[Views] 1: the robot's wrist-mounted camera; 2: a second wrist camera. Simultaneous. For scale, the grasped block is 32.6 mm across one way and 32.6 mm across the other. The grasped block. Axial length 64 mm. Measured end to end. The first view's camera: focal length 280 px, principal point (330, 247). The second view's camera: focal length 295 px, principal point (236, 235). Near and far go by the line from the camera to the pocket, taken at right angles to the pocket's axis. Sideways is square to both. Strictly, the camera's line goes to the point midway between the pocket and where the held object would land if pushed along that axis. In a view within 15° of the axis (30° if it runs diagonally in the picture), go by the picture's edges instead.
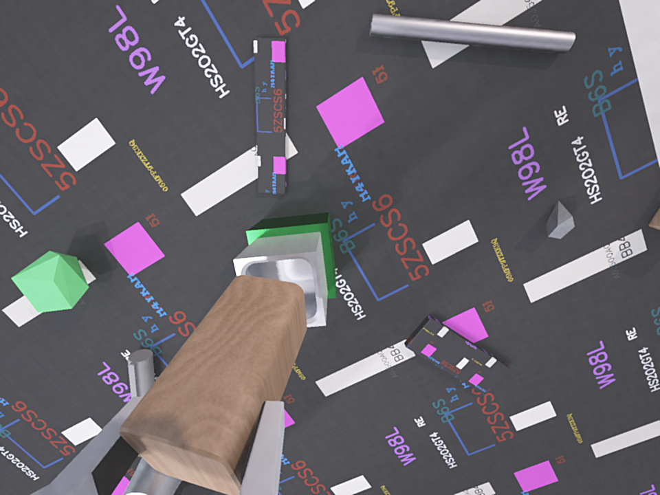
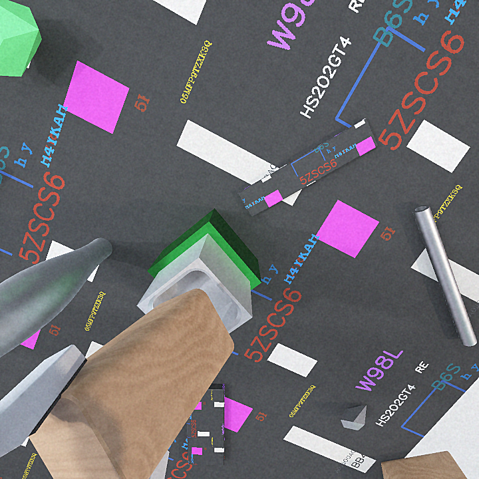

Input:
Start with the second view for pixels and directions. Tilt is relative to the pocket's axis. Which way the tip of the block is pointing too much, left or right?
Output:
It points too much to the right.
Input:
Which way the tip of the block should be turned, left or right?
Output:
It should be turned to the left.
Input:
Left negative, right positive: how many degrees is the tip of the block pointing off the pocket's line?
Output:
21.2°
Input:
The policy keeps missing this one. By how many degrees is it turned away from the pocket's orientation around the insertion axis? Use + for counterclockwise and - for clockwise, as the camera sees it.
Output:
-7.7°
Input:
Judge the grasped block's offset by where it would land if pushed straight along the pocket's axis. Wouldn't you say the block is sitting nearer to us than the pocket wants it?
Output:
Yes
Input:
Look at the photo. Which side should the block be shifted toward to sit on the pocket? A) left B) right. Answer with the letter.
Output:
A
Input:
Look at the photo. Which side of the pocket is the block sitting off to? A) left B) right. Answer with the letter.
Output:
B
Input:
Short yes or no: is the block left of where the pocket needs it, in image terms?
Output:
No
